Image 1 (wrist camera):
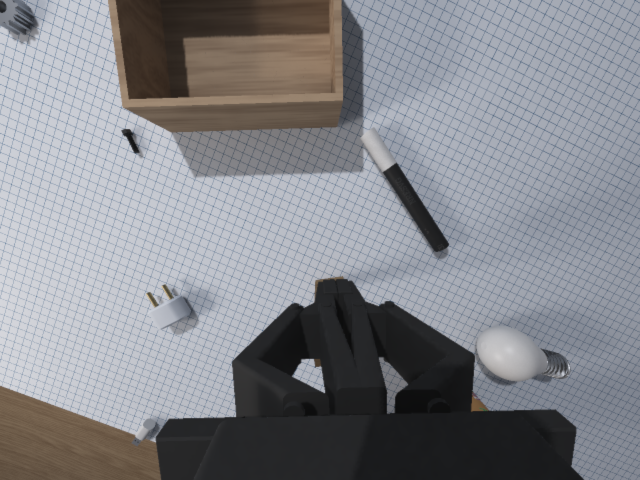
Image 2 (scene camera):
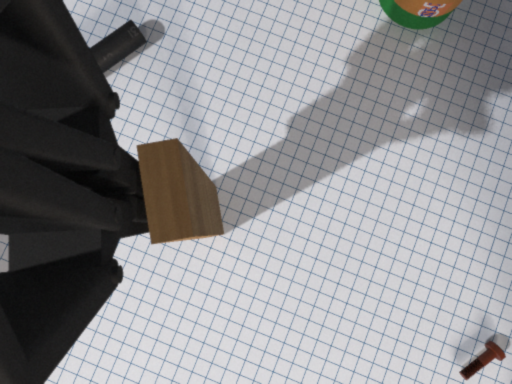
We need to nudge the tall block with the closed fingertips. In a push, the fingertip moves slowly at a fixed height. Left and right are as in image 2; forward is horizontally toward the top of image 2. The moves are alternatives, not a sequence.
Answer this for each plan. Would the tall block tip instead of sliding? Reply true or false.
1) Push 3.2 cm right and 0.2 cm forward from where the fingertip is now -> true
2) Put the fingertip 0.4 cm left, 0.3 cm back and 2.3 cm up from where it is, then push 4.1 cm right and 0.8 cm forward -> true
